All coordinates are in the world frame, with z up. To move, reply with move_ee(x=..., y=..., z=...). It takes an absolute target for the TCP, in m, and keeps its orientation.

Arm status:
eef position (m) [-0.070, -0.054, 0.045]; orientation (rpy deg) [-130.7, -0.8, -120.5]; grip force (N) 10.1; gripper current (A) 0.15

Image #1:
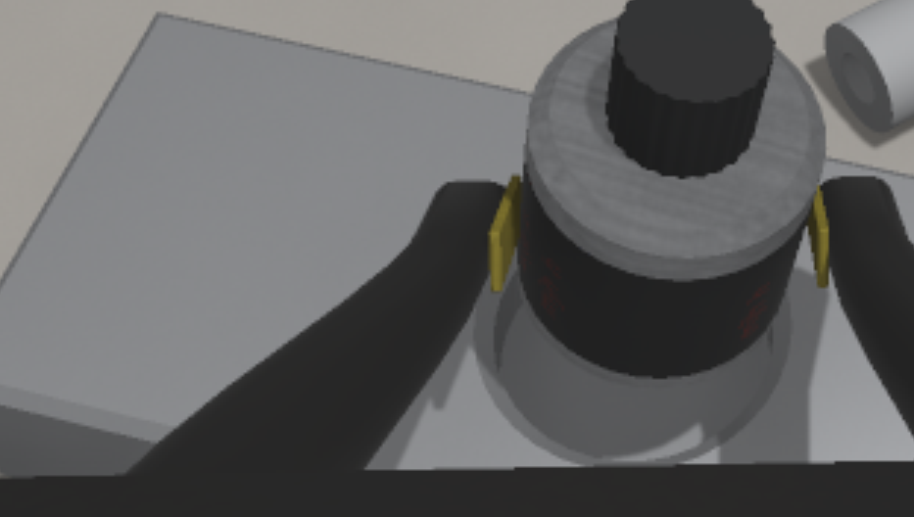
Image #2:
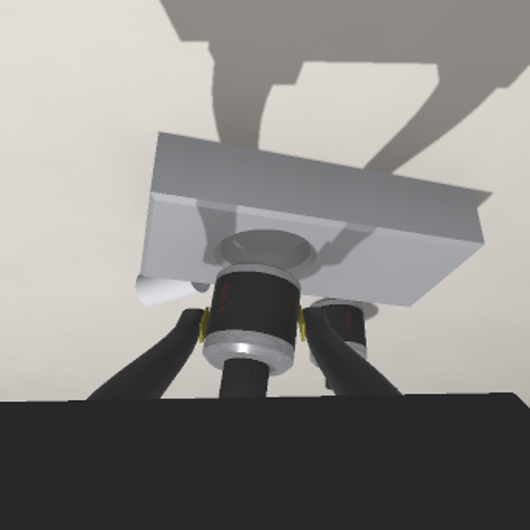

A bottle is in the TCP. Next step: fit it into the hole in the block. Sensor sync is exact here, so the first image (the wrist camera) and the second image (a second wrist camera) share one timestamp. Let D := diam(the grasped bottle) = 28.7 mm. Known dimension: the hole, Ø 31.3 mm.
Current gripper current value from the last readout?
0.15 A

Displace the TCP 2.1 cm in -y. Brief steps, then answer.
Now at [-0.070, -0.054, 0.045]
Move by [0.000, -0.021, 0.000]
x: -0.070 + 0.000 = -0.070
y: -0.054 - 0.021 = -0.075
z: 0.045 + 0.000 = 0.045
Final answer: move_ee(x=-0.070, y=-0.075, z=0.045)
